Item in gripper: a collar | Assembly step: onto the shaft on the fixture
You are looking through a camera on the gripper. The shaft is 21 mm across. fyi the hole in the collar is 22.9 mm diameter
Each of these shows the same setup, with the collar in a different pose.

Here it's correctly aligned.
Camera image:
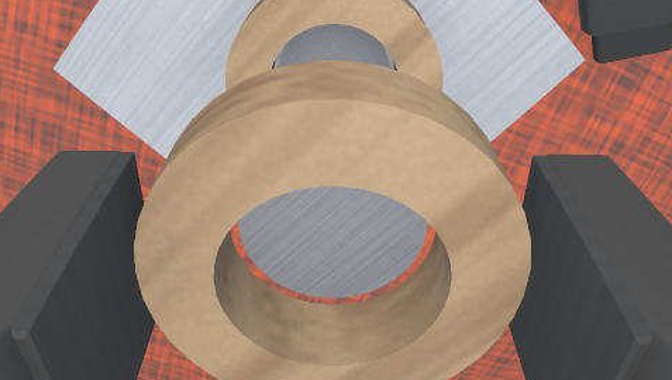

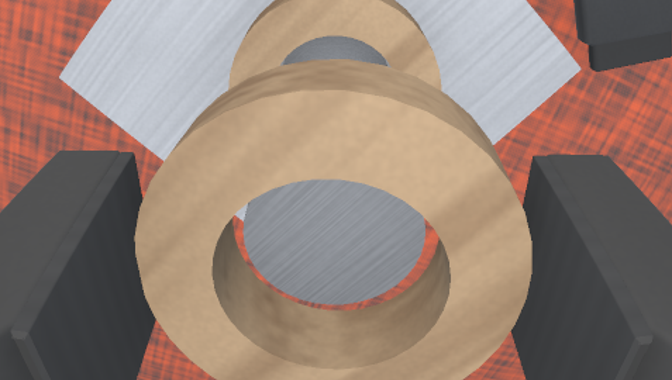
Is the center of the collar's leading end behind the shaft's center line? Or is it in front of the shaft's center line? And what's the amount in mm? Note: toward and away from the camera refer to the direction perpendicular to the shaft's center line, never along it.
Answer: 2 mm in front

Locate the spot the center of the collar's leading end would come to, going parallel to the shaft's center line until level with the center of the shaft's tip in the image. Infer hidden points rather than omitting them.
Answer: [335, 222]

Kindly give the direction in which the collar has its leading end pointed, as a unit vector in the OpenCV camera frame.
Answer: [0.06, -0.45, 0.89]

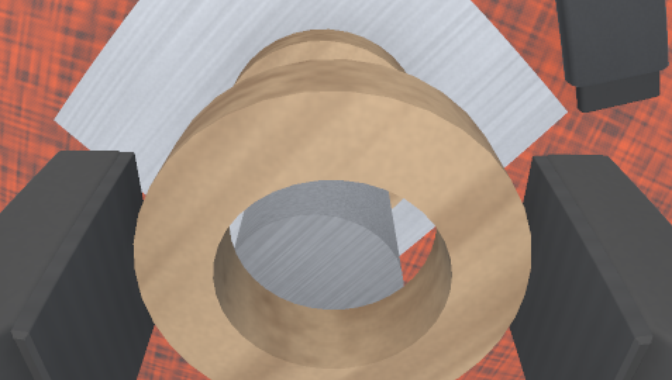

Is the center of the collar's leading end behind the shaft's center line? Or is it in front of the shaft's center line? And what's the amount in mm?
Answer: 9 mm in front

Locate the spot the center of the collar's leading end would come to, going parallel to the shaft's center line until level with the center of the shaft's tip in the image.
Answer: [332, 229]

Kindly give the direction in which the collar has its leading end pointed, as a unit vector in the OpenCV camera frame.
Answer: [0.00, -0.46, 0.89]

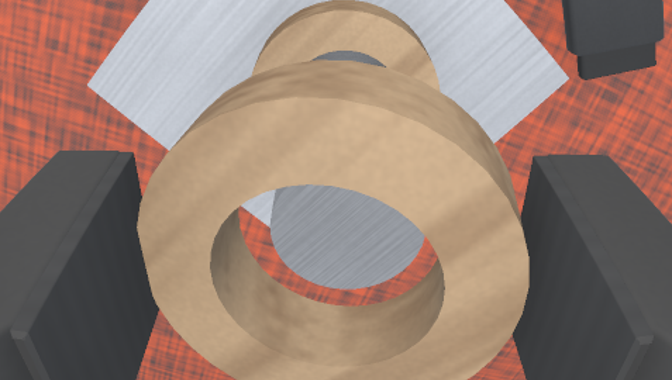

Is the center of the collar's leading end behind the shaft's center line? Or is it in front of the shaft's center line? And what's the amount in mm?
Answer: 8 mm in front

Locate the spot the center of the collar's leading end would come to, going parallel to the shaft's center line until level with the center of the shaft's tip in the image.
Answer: [338, 178]

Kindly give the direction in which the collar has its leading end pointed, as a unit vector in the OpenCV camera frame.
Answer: [0.15, -0.49, 0.86]

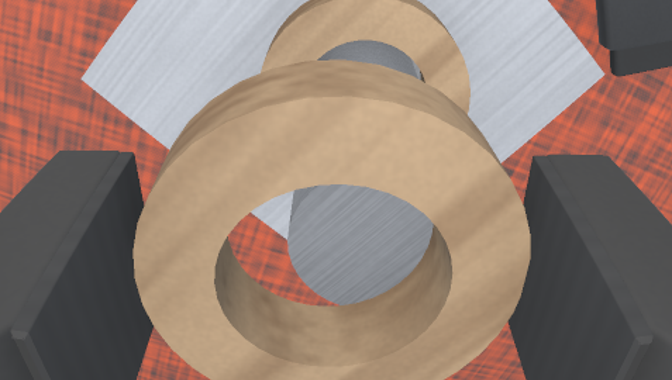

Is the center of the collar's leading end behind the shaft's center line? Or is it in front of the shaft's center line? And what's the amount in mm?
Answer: 3 mm in front

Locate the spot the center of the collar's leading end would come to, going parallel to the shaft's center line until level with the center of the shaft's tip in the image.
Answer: [330, 223]

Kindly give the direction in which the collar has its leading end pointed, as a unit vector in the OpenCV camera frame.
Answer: [-0.04, -0.49, 0.87]

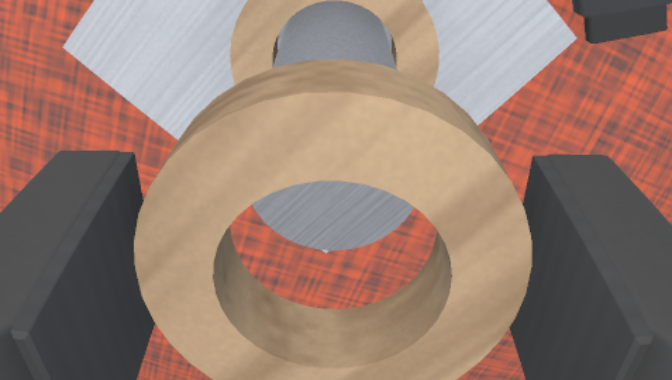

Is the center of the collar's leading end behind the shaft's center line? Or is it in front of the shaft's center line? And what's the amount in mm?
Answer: 3 mm behind

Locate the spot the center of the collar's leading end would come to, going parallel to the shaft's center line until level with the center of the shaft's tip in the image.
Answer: [333, 200]

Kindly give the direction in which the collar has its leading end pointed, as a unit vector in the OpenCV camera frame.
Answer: [0.01, -0.46, 0.89]

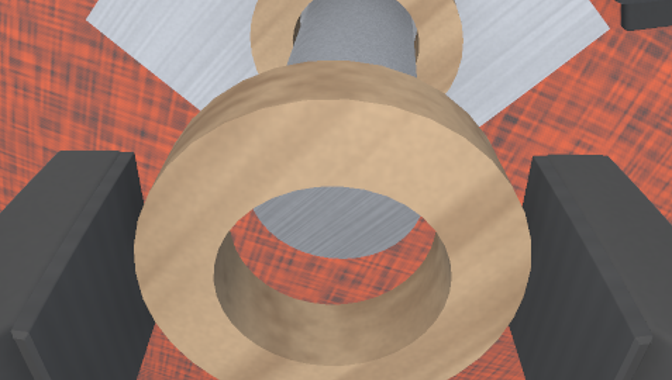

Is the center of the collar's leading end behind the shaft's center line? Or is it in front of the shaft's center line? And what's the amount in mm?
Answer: 0 mm

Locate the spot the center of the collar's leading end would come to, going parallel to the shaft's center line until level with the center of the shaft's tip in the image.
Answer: [337, 196]

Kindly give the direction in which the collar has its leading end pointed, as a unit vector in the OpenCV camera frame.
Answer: [0.00, -0.50, 0.86]

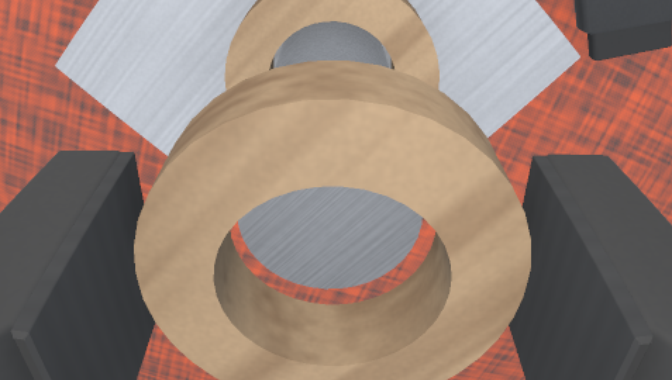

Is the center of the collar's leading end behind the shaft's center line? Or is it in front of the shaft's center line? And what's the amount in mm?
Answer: 0 mm

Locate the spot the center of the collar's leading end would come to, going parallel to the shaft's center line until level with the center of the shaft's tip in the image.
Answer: [332, 219]

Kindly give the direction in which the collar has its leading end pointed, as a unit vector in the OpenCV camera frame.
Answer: [0.00, -0.50, 0.86]
